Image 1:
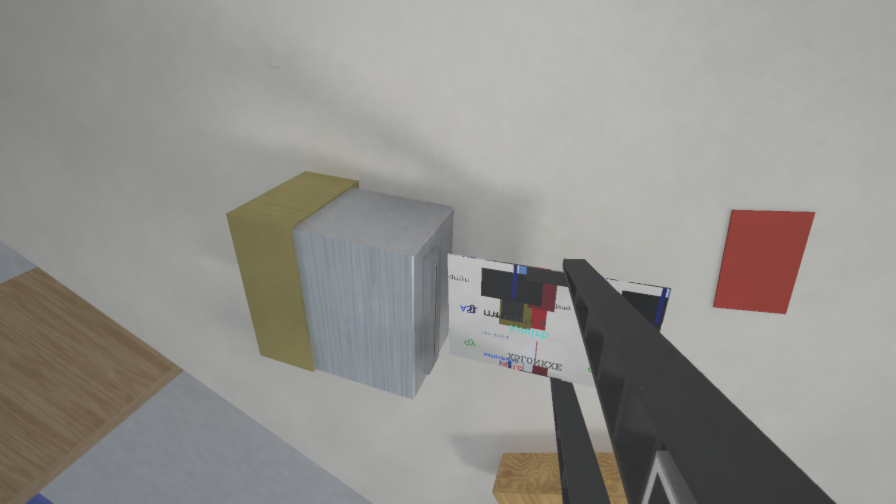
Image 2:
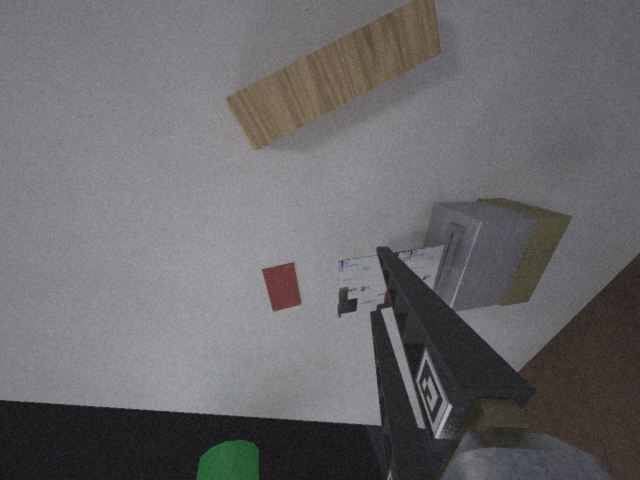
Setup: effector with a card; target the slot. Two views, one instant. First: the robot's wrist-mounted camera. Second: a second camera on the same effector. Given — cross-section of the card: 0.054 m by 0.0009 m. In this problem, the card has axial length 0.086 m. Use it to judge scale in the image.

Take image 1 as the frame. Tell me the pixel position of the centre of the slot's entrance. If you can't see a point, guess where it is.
x=435, y=314
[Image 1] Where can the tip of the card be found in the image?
x=448, y=307
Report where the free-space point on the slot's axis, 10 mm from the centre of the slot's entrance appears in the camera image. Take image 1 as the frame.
x=455, y=319
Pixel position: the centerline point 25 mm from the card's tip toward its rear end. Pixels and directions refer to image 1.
x=503, y=317
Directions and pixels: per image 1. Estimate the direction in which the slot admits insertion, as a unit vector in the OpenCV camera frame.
[-0.94, -0.20, 0.26]
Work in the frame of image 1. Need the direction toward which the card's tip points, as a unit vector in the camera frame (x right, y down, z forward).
[-0.94, -0.14, 0.30]
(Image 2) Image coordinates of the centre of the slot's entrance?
x=443, y=262
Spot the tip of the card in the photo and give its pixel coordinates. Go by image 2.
x=436, y=273
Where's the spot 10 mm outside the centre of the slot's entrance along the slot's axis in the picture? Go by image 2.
x=433, y=263
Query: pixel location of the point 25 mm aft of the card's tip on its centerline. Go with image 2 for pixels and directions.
x=409, y=278
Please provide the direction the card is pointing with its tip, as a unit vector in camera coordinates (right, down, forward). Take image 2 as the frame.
[0.97, -0.12, 0.22]
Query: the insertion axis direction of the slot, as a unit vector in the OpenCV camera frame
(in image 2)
[0.97, -0.06, 0.24]
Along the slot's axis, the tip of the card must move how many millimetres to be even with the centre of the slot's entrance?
7.3 mm
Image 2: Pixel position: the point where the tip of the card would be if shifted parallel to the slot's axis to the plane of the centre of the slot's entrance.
x=443, y=272
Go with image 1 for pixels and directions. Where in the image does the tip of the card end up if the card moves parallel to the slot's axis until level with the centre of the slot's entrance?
x=433, y=303
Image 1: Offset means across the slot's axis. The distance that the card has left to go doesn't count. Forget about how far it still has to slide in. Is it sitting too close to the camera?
Yes
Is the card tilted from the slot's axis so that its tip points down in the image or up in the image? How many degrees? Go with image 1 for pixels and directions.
3 degrees down
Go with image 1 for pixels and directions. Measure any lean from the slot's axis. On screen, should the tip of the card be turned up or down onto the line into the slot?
up
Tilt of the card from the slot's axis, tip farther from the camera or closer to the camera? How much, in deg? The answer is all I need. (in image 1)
3 degrees farther
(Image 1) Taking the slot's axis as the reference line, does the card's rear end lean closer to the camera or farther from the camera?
Closer
